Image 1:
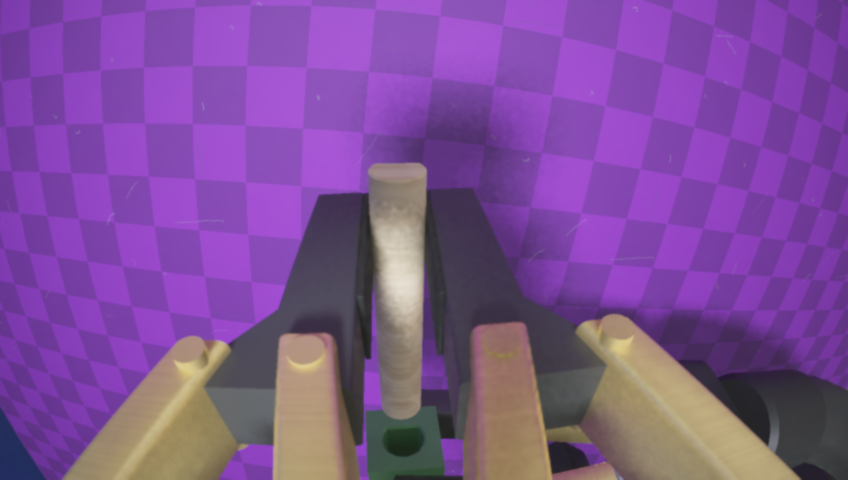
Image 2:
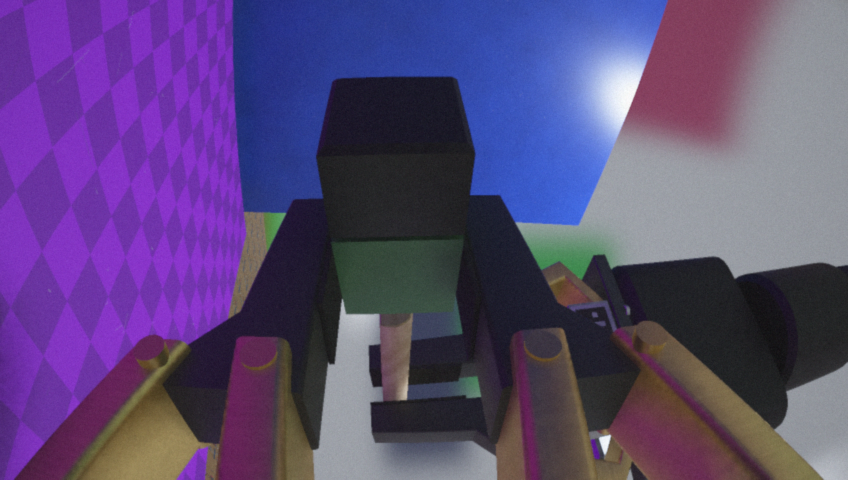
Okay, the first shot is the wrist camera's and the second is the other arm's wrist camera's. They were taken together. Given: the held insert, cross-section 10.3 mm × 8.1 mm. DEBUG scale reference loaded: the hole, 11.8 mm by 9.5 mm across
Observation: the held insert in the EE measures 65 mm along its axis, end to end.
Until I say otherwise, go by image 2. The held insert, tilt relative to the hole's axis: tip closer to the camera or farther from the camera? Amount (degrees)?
1 deg farther
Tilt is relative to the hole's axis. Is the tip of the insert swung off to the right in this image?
Yes.
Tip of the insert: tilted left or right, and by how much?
Right by 2°
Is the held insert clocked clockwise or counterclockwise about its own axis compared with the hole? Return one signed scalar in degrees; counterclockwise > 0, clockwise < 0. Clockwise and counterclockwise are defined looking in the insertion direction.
-2
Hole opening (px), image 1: (403, 438)
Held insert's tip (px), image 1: (400, 404)
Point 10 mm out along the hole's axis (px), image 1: (402, 419)
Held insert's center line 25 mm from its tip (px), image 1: (399, 337)
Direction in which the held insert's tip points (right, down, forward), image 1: [-0.02, 0.85, 0.53]
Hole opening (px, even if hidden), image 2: (398, 271)
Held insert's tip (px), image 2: (391, 308)
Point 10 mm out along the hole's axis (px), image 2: (399, 297)
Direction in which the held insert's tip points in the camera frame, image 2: [0.06, -0.68, -0.73]
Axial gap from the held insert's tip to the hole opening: 14.5 mm
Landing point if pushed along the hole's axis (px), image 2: (389, 271)
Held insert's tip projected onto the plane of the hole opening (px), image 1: (402, 432)
